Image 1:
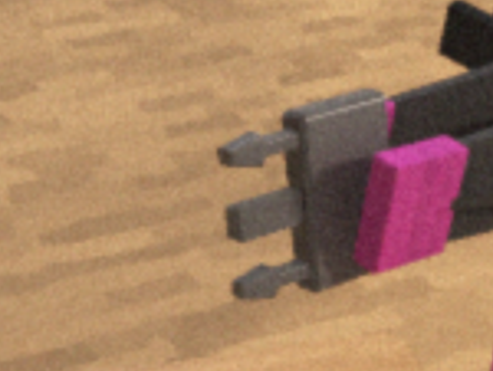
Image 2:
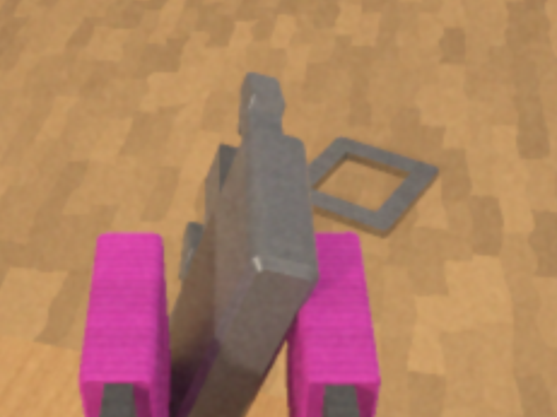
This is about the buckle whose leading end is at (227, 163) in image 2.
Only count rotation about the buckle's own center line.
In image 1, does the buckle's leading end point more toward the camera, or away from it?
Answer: toward

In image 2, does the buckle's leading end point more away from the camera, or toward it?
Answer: away

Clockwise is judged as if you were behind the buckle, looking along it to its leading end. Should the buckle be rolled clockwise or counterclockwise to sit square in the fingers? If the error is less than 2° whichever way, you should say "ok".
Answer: counterclockwise
